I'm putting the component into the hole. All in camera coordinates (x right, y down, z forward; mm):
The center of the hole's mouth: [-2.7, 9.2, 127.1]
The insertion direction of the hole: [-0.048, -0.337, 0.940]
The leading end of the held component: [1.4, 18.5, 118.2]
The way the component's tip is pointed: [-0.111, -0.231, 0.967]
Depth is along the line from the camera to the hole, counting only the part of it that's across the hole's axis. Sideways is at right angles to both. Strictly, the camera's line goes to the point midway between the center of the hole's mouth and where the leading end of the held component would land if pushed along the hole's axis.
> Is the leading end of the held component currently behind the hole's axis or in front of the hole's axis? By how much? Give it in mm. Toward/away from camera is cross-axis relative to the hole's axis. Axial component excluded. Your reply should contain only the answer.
Behind, 6.0 mm
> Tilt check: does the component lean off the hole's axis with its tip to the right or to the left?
Left
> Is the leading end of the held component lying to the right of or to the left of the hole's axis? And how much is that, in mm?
Right, 3.0 mm
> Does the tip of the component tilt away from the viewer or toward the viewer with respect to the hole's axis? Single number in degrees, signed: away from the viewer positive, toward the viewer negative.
6
